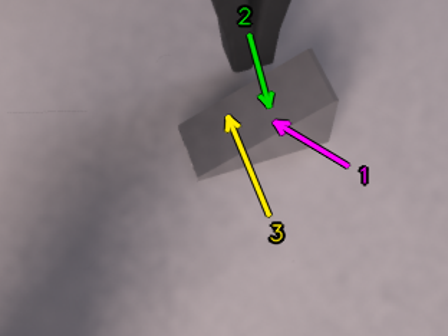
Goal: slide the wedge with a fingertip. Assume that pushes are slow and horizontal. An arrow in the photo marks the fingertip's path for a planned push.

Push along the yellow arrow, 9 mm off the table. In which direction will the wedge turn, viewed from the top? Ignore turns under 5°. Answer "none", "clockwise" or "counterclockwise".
clockwise

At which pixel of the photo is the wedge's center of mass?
(272, 116)

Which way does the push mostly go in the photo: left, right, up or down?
up

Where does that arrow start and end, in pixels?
From (268, 214) to (228, 117)
